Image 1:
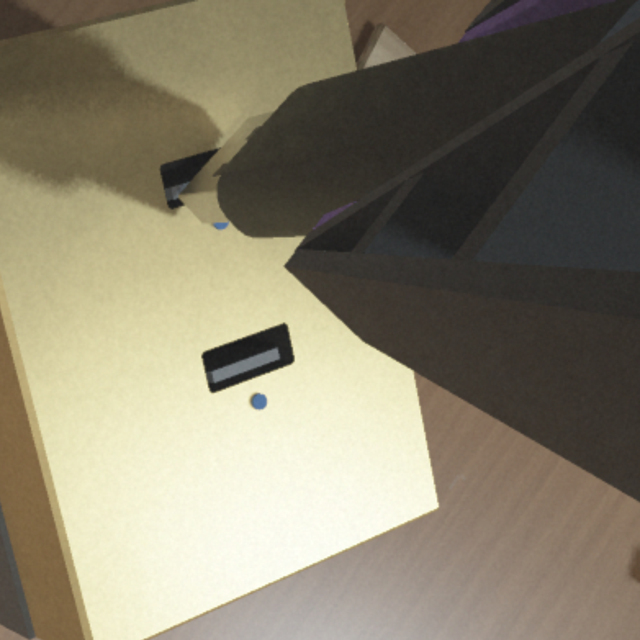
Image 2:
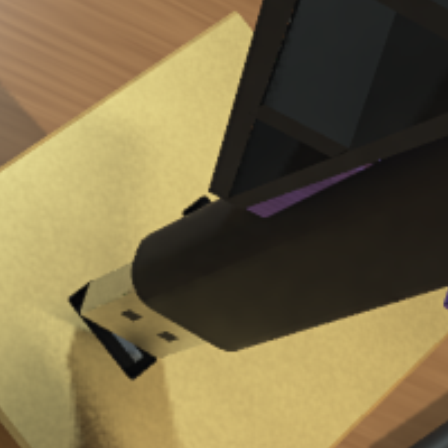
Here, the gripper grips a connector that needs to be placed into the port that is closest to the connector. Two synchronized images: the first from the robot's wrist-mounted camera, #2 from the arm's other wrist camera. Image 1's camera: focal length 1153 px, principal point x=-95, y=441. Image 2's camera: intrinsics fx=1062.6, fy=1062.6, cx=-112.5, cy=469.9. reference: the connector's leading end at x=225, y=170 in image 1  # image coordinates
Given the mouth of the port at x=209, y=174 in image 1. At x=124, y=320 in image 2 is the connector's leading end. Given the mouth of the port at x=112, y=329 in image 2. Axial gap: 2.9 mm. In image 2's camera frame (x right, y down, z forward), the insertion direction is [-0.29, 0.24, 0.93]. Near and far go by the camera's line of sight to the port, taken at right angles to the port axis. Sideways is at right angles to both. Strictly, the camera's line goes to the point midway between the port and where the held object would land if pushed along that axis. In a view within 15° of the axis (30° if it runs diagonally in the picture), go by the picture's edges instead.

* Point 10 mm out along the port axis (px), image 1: x=268, y=161
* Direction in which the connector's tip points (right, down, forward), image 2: [-0.40, 0.11, 0.91]

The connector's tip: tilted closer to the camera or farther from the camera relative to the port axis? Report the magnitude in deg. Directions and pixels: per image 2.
1.0° closer
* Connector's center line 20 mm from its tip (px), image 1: x=328, y=154
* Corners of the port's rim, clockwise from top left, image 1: x=158, y=165, x=249, y=138, x=258, y=183, x=168, y=210
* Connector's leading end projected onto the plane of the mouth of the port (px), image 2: x=112, y=329
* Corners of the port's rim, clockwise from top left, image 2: x=66, y=299, x=94, y=277, x=159, y=359, x=131, y=382

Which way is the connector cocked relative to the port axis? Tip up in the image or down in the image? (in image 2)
Up

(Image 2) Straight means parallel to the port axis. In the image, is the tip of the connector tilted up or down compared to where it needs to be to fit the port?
up

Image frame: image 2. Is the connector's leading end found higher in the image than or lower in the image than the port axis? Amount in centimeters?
0.0 cm

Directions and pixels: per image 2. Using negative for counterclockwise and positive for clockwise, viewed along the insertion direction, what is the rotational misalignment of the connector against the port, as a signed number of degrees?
-31.2°
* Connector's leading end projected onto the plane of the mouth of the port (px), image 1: x=209, y=174

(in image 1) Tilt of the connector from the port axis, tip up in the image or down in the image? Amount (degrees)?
1.4° up

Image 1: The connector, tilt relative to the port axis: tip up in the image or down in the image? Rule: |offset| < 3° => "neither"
neither
